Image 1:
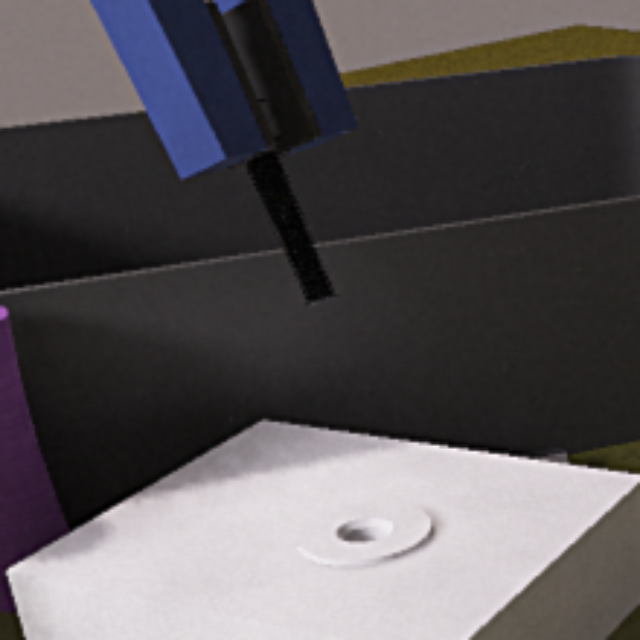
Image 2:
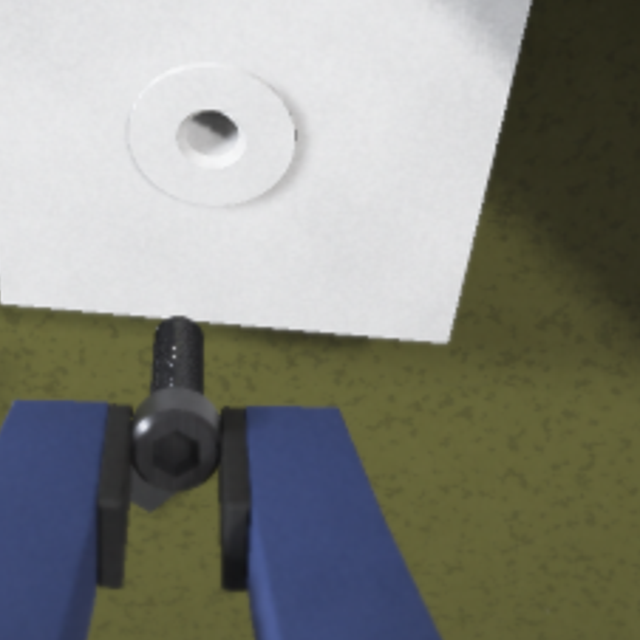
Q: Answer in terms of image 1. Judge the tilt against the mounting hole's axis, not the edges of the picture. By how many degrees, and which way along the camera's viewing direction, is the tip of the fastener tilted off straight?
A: 17° toward the camera
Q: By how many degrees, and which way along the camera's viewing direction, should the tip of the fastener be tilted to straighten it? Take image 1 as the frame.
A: 17° away from the camera
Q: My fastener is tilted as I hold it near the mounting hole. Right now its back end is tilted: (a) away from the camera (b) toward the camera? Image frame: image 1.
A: a
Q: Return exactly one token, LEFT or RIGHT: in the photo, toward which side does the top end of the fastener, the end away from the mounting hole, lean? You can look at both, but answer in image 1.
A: LEFT
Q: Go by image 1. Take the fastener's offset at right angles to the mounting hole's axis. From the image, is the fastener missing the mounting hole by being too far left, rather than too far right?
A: Yes
